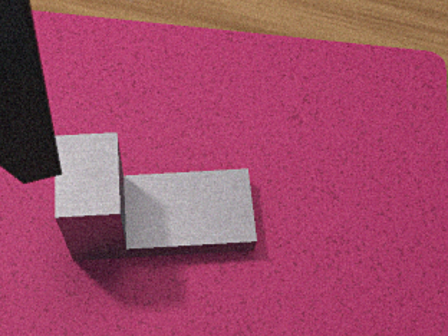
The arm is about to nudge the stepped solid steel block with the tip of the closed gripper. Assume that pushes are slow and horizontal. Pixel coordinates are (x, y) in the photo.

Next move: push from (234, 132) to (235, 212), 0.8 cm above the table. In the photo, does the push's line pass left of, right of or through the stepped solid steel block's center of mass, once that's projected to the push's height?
Right of it

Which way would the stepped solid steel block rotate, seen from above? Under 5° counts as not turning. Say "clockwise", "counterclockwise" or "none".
clockwise
